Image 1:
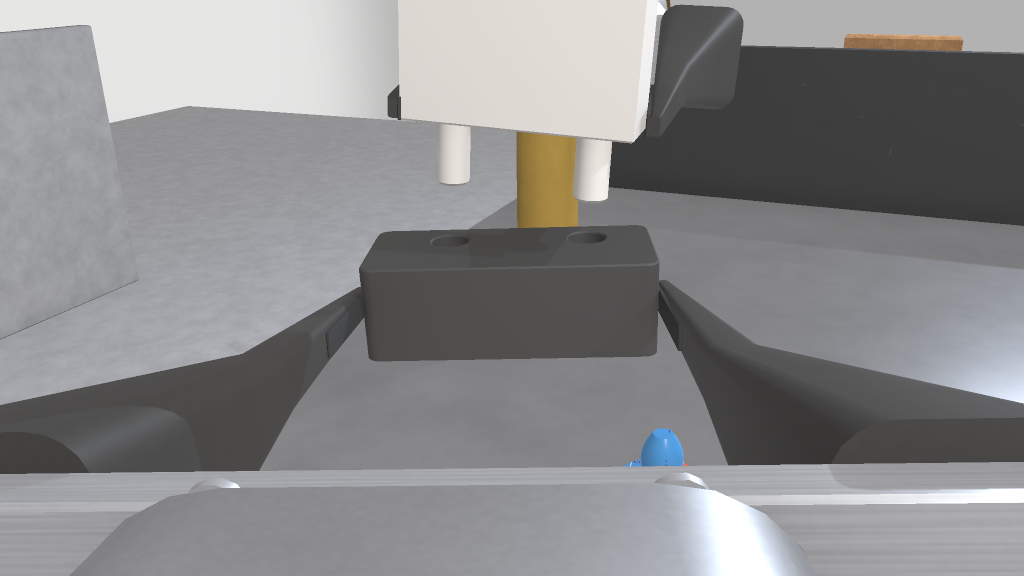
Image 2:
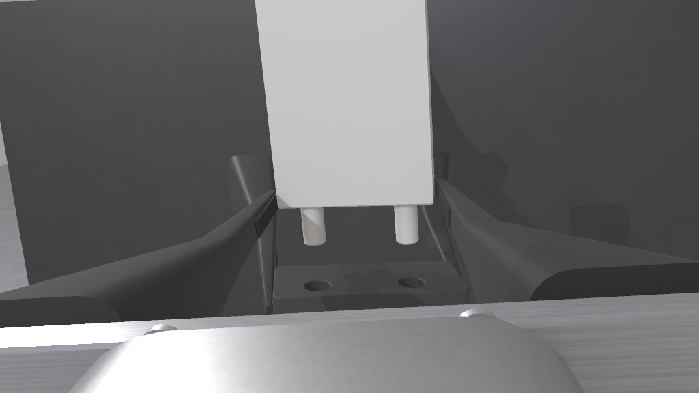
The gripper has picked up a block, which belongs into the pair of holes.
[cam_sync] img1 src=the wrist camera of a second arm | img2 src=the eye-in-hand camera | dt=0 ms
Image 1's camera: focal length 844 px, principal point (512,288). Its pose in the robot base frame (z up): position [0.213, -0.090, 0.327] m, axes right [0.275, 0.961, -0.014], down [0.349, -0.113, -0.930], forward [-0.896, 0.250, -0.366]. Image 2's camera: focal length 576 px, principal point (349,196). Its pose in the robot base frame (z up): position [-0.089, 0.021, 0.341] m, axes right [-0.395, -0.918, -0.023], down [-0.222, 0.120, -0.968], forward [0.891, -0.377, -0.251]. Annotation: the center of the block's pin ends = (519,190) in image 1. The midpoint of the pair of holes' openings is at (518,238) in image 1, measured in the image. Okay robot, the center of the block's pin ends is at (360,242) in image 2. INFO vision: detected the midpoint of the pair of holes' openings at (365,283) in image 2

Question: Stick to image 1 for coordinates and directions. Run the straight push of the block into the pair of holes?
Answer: Not yet. Swing the block's rear end 4.3° to the left, pivoting on its tip. Turn it 15.3° anticlockwise, as seen from its rear end. Move the block 0.7 mm to the left and 4.6 mm away from the viewer. Then push it straight in.
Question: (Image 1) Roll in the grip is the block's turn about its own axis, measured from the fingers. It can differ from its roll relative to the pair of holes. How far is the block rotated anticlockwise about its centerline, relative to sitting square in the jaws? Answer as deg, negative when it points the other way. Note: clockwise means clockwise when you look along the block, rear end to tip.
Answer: -7.5
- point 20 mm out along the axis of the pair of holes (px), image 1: (514,141)
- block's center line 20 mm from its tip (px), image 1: (524,86)
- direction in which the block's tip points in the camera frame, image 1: [-0.04, 0.92, 0.38]
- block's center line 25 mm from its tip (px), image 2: (354,159)
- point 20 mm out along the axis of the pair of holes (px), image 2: (365,218)
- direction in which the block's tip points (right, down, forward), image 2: [0.08, 0.97, 0.24]
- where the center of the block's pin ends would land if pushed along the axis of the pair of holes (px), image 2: (360,277)
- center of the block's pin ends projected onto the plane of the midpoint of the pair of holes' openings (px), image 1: (521,245)
